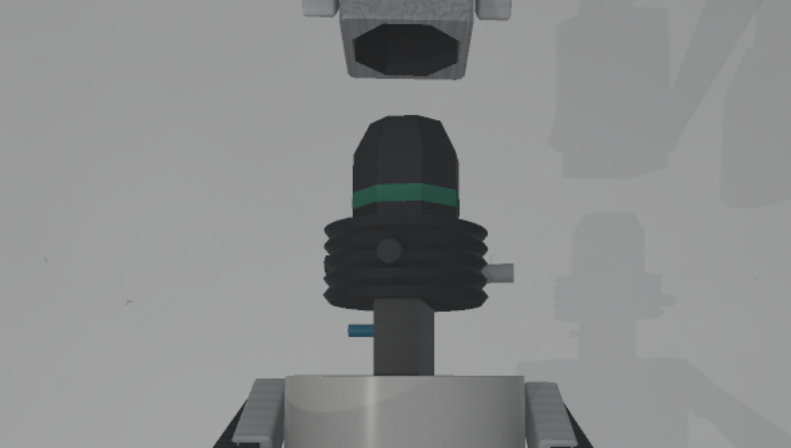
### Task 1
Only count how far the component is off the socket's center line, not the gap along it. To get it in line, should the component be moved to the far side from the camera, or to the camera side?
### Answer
To the camera side, 4 mm.
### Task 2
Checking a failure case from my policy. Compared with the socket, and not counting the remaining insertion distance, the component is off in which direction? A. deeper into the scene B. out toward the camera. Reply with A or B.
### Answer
A
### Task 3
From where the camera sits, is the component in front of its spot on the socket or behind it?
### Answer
behind
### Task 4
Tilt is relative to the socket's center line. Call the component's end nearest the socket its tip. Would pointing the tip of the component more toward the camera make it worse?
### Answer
Yes
